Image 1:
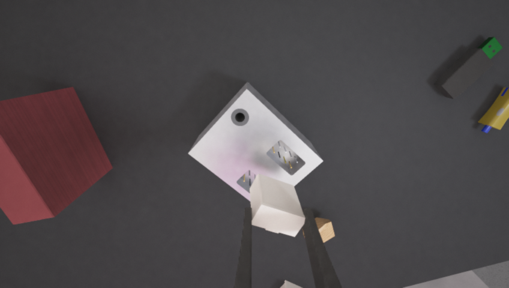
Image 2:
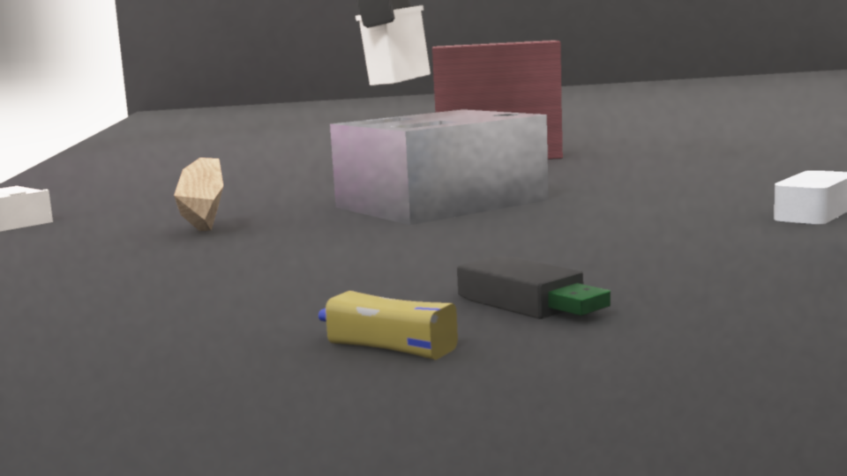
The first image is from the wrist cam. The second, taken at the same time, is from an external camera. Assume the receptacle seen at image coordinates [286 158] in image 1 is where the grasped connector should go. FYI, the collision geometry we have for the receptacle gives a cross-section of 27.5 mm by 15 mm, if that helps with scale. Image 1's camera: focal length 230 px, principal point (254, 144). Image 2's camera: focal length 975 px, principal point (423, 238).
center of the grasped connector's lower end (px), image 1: (271, 187)
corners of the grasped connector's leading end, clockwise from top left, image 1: (258, 172), (294, 185), (284, 201), (248, 189)
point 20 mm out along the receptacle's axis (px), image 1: (290, 171)
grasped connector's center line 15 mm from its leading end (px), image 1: (275, 203)
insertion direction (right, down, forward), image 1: [-0.02, -0.37, 0.93]
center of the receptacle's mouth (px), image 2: (425, 124)
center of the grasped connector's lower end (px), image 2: (400, 79)
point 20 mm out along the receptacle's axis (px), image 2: (422, 77)
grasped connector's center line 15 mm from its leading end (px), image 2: (395, 45)
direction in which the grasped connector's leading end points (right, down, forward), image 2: [0.15, 0.96, 0.23]
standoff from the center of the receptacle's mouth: 19 mm
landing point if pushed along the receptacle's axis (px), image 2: (402, 122)
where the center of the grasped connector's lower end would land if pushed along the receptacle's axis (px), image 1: (269, 173)
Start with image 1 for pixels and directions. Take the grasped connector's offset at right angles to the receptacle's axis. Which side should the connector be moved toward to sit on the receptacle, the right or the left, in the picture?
right
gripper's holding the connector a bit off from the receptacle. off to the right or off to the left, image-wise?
to the left
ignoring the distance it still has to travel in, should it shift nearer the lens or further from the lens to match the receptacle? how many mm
nearer the lens, 9 mm
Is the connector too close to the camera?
No.
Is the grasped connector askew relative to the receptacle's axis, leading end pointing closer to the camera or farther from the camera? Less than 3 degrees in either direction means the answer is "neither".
closer
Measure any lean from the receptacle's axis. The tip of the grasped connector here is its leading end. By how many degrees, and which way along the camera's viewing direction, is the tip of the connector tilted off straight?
6° toward the camera
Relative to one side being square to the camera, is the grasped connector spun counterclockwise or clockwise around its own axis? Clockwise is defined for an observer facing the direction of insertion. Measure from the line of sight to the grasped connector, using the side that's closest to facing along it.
clockwise
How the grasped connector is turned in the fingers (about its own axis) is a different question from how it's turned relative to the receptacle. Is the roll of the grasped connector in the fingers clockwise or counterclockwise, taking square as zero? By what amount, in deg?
23 degrees clockwise
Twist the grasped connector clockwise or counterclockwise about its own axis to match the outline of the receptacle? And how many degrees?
19 degrees clockwise
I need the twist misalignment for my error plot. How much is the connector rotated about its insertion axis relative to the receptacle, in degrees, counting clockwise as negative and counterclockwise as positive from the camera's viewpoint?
19°
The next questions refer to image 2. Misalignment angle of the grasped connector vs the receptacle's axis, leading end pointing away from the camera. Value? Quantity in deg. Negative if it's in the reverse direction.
1
